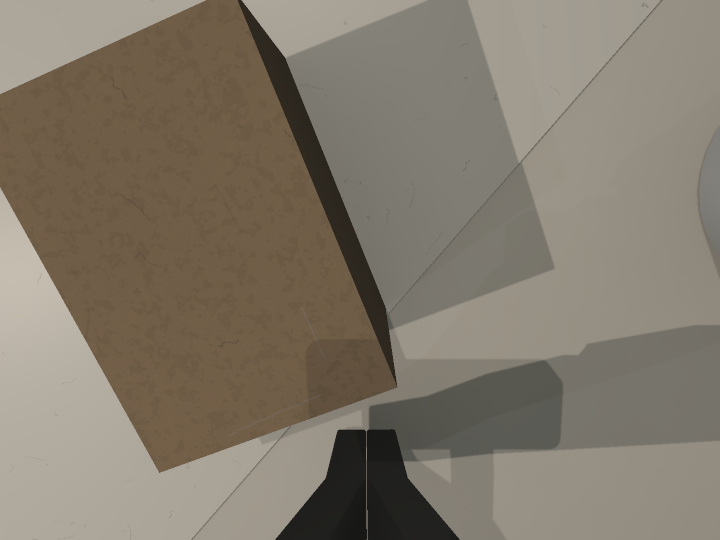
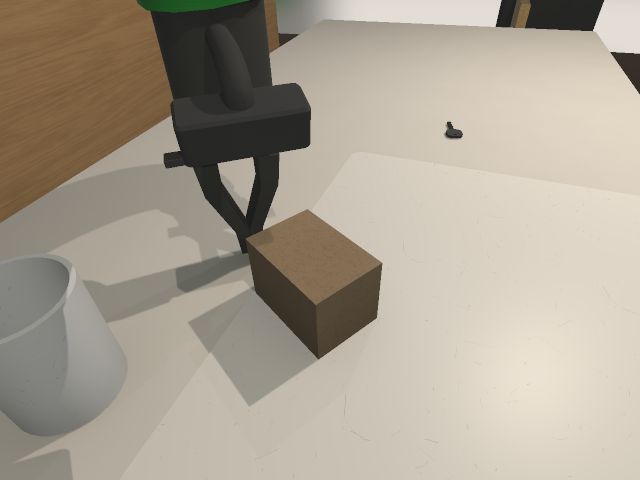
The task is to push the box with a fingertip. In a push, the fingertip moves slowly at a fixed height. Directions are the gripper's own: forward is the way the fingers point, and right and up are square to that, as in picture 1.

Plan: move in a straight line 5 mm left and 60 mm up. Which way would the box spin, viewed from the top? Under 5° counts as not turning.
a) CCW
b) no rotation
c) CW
a
